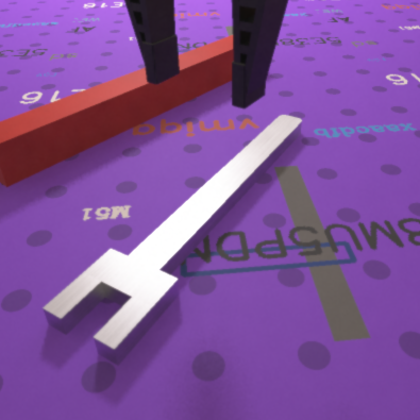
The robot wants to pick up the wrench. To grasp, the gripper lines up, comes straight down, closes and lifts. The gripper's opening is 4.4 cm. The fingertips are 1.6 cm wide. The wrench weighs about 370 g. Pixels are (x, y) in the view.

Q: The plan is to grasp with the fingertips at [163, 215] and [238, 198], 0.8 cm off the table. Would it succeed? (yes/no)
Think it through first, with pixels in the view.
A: Way in: a finger hits the wrench at [234, 185].
Answer: no
